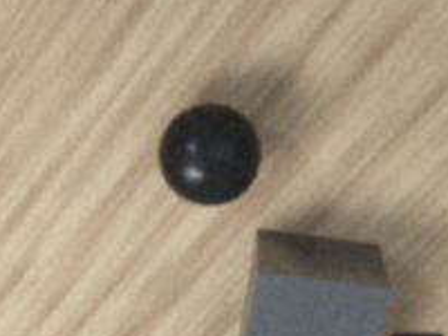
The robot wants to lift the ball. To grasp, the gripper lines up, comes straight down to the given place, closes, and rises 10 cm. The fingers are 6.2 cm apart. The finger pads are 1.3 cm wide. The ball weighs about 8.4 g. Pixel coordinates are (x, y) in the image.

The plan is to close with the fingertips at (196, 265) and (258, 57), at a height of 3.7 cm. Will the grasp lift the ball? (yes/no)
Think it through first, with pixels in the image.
Way in: clear.
Between the pads: nothing. They close 0.7 cm short of it.
Answer: no
